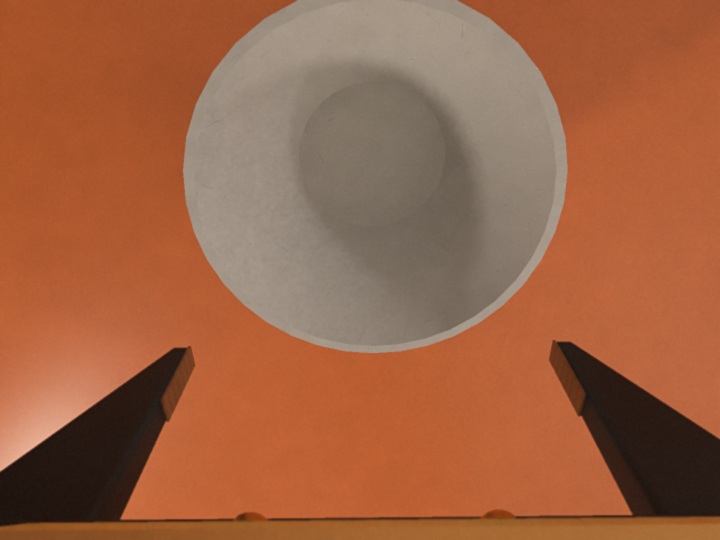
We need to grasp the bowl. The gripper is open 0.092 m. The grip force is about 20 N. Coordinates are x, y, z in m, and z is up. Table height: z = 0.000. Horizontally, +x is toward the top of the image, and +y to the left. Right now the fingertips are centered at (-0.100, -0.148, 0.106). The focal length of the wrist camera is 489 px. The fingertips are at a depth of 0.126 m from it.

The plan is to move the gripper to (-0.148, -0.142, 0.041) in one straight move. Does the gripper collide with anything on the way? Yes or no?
No
